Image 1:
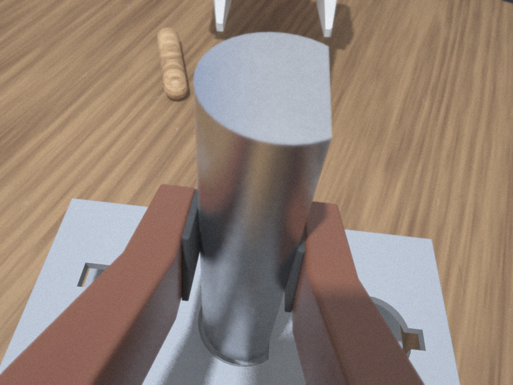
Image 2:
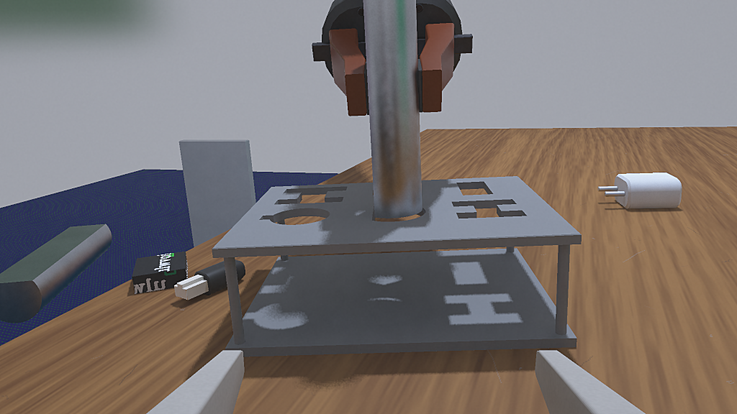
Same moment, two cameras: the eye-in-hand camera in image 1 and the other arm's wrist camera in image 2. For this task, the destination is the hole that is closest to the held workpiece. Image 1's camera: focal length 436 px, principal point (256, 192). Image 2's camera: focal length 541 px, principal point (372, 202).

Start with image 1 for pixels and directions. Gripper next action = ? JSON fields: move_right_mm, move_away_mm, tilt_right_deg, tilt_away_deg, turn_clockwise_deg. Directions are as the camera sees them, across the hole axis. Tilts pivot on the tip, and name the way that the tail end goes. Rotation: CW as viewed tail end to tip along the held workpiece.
{"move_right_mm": -0.1, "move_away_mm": -0.2, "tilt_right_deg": 0, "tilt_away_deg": 0, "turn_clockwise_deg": 0}
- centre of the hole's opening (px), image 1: (243, 320)
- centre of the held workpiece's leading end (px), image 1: (243, 318)
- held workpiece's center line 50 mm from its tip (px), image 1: (254, 251)
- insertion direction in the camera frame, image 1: [-0.08, 0.61, 0.79]
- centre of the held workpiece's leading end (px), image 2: (392, 209)
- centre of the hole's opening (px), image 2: (392, 212)
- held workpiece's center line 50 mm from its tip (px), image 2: (388, 113)
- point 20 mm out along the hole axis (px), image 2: (391, 174)
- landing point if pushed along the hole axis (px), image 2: (392, 212)
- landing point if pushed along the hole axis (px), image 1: (243, 319)

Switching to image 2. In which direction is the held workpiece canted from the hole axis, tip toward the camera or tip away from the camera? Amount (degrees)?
0°

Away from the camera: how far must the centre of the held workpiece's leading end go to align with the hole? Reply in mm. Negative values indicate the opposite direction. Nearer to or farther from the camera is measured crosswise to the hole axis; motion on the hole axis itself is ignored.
0
